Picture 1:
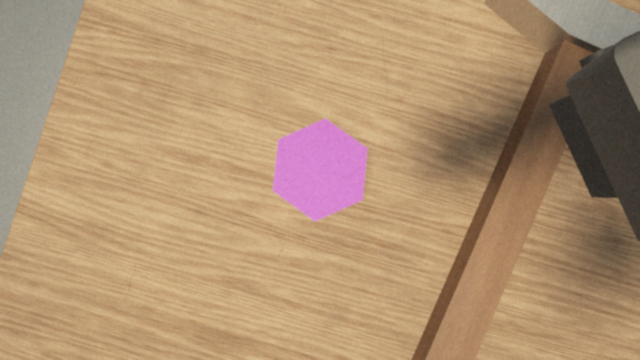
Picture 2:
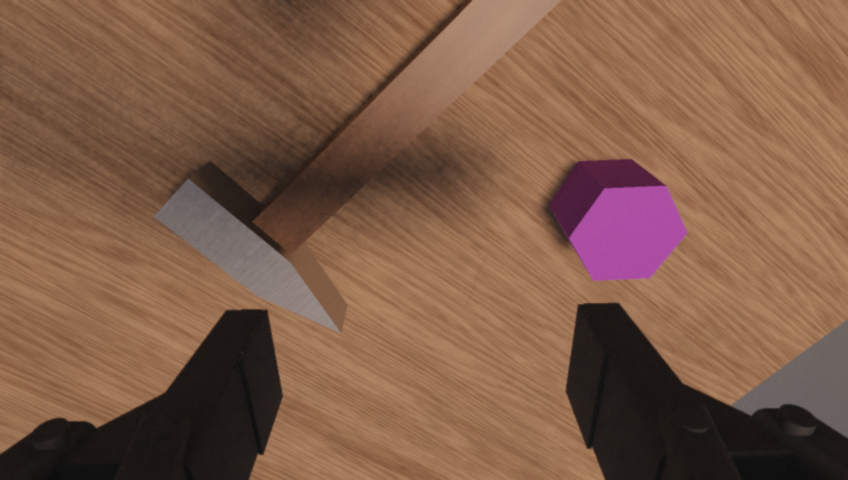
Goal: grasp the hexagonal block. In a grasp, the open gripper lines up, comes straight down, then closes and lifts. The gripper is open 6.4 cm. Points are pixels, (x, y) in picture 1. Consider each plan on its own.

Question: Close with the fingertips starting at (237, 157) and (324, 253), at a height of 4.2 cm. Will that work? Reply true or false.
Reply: false

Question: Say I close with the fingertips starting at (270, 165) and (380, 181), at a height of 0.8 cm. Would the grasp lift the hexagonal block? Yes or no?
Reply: Yes

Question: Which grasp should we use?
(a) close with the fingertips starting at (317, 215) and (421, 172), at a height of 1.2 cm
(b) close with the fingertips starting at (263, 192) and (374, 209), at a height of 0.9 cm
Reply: (b)
